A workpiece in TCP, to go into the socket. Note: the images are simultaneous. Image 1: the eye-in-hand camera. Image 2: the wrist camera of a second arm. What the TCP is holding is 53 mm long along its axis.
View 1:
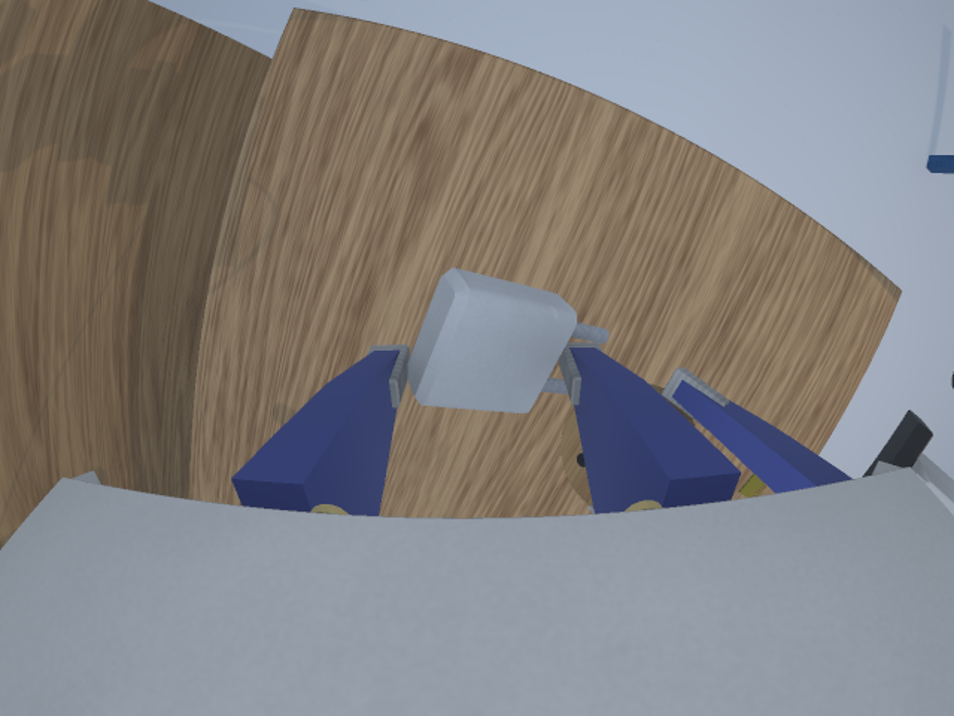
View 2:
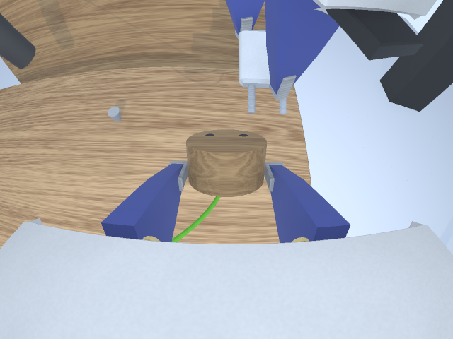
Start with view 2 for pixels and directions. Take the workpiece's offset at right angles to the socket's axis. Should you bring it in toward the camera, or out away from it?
In toward the camera

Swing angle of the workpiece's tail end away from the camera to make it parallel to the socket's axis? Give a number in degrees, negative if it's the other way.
-17

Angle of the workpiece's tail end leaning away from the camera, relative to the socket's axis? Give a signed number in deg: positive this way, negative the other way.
17
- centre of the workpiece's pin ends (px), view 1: x=589, y=363
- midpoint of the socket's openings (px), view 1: x=596, y=438
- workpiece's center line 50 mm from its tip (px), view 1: x=437, y=338
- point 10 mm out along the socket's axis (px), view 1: x=579, y=444
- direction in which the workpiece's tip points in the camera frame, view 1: [0.86, 0.12, 0.49]
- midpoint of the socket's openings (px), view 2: x=226, y=135
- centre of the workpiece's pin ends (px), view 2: x=267, y=113
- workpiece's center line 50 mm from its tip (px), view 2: x=265, y=37
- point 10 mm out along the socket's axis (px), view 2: x=226, y=117
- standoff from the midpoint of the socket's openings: 11.2 mm
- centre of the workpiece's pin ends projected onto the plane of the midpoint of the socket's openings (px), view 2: x=266, y=131
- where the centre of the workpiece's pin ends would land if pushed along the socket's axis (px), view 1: x=608, y=361

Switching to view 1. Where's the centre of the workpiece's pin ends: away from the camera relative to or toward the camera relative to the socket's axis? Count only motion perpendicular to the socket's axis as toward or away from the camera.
toward

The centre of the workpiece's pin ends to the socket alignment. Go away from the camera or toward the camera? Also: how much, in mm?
away, 10.5 mm
